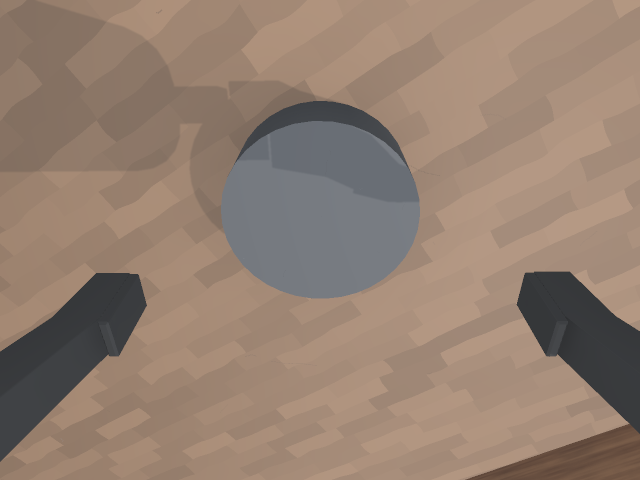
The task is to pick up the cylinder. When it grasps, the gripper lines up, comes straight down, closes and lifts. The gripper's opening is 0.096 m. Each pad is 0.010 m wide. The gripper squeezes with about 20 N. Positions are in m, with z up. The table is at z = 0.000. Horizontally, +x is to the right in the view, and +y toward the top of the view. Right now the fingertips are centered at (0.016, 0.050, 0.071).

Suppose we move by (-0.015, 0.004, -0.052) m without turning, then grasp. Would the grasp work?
Yes

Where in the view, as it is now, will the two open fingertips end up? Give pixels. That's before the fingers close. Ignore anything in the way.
(152, 192) and (425, 190)

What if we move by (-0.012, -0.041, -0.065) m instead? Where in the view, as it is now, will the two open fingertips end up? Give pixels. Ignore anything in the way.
(187, 275) and (412, 274)

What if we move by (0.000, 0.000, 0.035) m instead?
(79, 397) and (588, 399)

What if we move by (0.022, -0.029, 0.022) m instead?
(222, 440) and (617, 441)

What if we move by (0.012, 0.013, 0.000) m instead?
(184, 247) and (584, 245)
